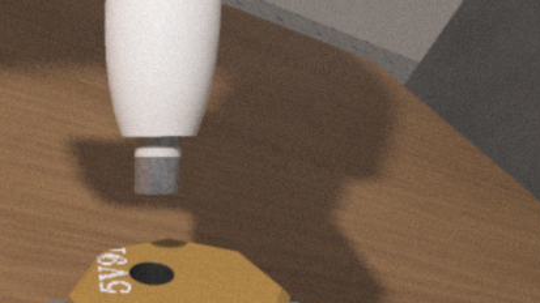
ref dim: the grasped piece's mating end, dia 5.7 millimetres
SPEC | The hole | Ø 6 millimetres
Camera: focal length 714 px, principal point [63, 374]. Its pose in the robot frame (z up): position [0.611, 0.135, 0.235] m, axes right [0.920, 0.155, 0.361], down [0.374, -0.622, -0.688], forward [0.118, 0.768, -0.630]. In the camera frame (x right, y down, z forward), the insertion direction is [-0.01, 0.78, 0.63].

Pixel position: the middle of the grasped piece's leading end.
[156, 192]
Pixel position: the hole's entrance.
[151, 273]
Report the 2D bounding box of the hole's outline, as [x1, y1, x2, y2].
[129, 262, 174, 284]
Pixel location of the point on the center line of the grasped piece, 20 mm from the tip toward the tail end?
[162, 20]
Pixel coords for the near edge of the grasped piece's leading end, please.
[155, 194]
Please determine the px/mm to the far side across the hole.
3.8
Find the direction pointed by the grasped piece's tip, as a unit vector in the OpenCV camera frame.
[0.01, 0.95, 0.31]
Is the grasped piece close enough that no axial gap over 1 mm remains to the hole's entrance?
no
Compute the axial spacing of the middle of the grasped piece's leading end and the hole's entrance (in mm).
11.0 mm
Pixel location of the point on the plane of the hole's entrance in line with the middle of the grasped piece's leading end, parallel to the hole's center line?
[149, 267]
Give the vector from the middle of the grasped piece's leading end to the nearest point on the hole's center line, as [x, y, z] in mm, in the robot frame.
[0.4, -1.4, 0.2]
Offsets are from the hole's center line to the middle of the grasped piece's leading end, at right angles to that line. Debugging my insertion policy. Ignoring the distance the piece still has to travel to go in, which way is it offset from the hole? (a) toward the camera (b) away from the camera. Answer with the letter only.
b
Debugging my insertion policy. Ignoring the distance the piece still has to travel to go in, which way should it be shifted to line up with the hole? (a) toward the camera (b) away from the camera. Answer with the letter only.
a
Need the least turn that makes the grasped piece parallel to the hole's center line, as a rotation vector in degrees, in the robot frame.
[19, 4, 7]
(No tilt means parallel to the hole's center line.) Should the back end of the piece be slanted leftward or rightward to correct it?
It should be slanted rightward.
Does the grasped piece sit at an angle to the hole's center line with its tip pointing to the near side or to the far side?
near side
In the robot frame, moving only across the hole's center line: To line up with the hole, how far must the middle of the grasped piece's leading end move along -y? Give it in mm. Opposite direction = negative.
+1.4
